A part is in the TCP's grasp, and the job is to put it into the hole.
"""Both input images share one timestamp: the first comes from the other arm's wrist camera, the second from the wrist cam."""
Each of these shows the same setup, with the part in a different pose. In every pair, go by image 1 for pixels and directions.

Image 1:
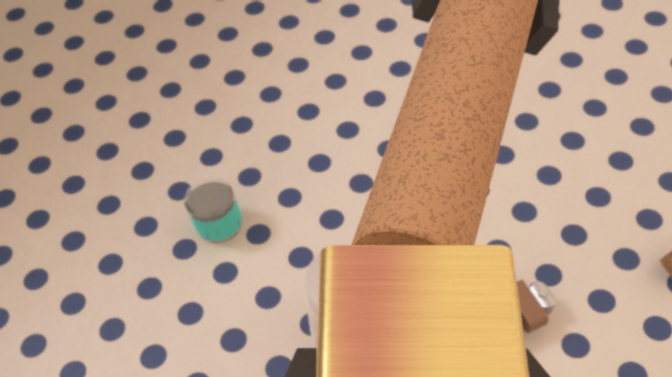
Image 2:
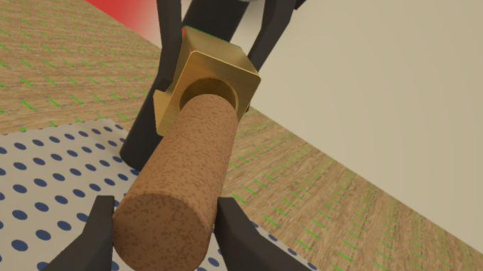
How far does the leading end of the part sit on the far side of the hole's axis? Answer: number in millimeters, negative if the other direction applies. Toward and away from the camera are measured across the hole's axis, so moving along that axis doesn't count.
3.2
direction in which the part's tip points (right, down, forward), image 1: [-0.28, 0.83, -0.48]

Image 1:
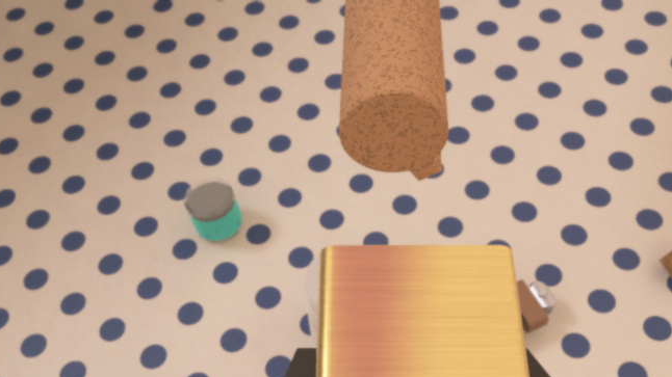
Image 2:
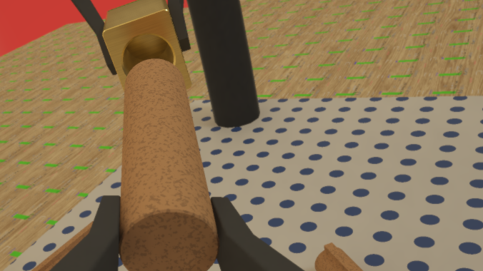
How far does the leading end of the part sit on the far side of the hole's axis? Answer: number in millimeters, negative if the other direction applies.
-1.9
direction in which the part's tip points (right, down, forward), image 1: [-0.02, 0.82, -0.57]

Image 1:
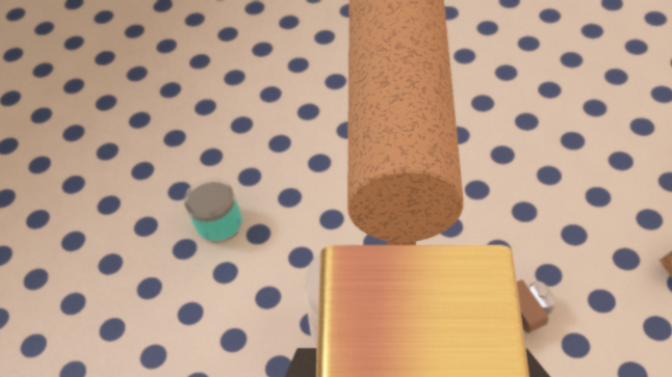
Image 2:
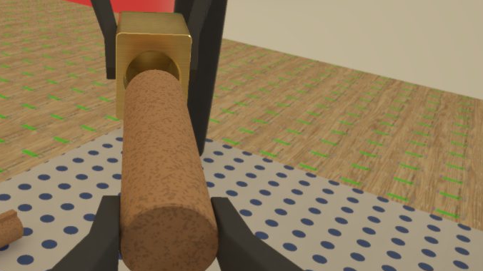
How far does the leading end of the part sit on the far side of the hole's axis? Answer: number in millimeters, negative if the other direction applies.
0.0
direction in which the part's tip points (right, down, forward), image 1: [0.00, 0.86, -0.52]

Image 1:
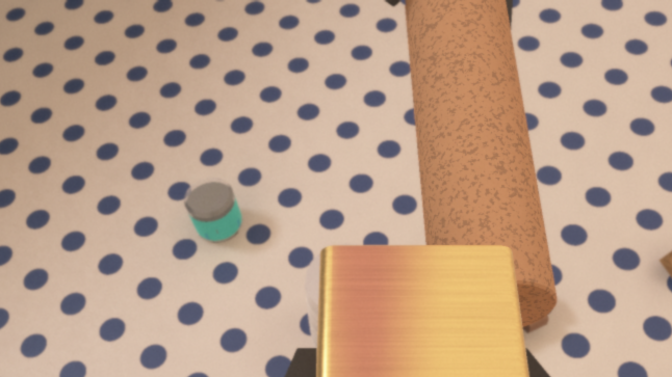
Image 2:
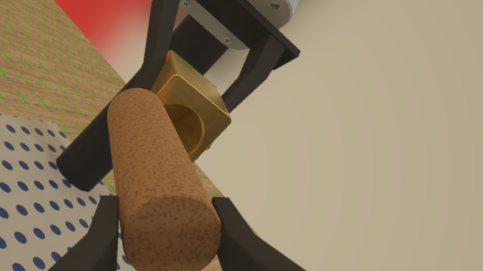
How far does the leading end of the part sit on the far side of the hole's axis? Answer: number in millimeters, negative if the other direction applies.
7.2
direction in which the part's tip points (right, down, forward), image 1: [0.04, 0.90, -0.43]

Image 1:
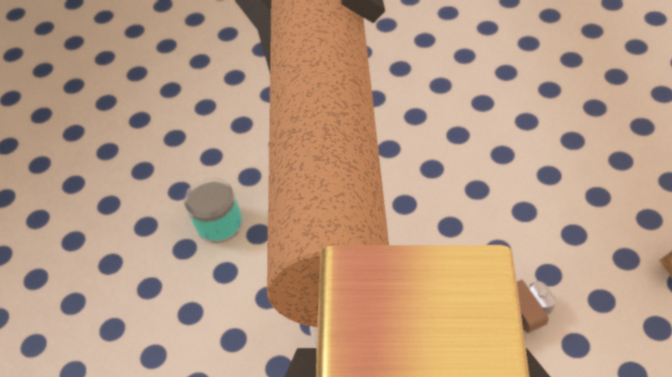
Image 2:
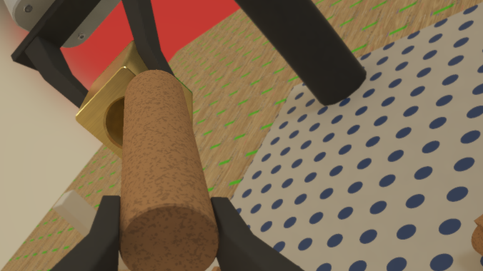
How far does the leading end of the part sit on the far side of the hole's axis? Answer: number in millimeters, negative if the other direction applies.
-2.7
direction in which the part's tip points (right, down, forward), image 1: [0.06, 0.81, -0.59]

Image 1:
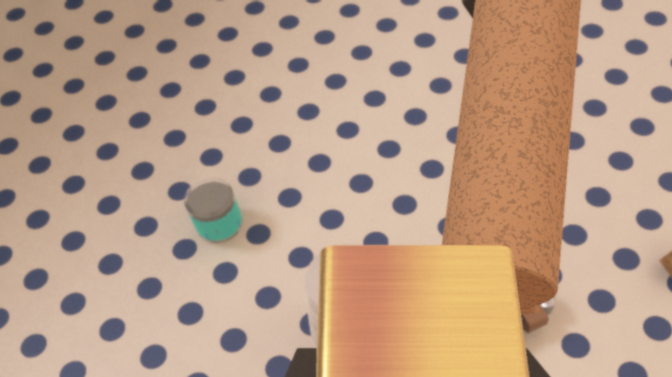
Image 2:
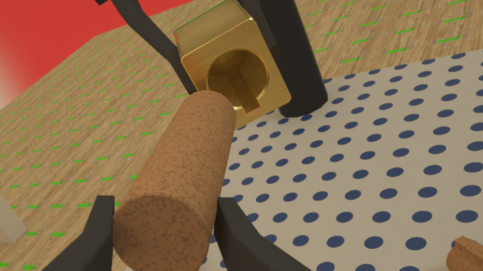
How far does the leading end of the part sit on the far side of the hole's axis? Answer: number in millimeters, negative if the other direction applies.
8.9
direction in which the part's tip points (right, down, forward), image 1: [-0.16, 0.93, -0.32]
